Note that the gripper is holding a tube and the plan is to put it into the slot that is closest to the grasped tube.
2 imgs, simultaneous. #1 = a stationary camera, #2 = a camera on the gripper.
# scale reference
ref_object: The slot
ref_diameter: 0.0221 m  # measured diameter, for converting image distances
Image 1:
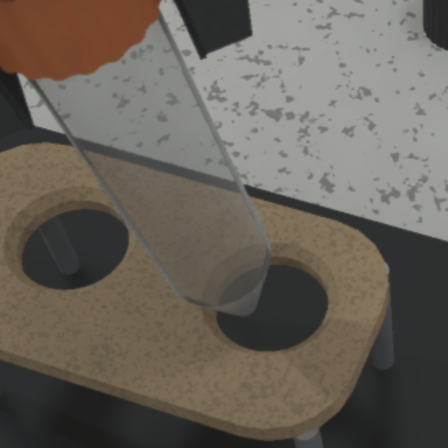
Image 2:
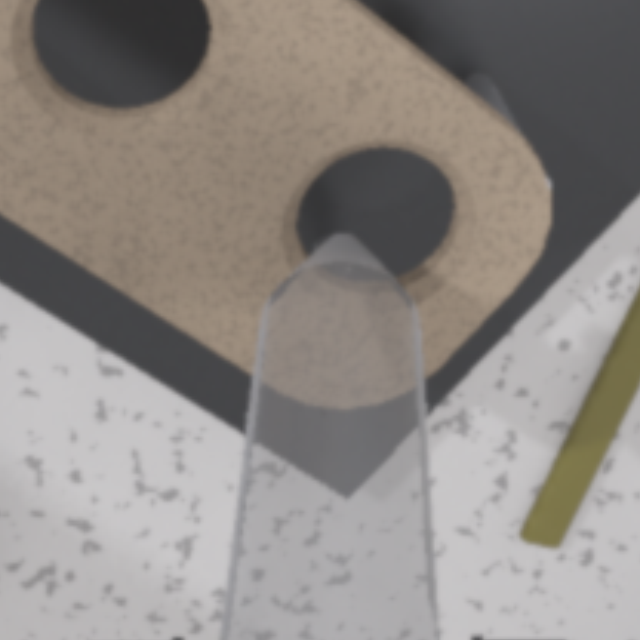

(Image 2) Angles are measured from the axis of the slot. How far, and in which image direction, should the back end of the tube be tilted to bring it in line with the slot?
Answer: 8° to the right
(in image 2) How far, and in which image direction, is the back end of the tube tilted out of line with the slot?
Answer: 8° to the left
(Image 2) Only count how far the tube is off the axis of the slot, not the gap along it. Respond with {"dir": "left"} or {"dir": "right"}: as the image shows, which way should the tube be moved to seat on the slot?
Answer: {"dir": "right"}
